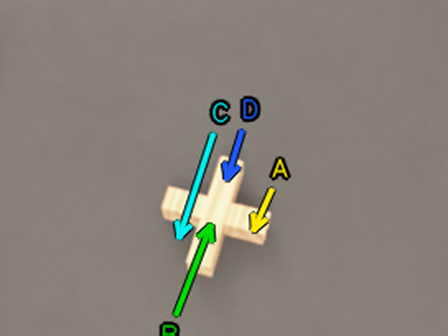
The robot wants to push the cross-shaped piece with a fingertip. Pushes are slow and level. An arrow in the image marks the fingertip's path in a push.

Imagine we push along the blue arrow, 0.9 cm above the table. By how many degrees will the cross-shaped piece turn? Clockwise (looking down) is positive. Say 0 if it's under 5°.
0
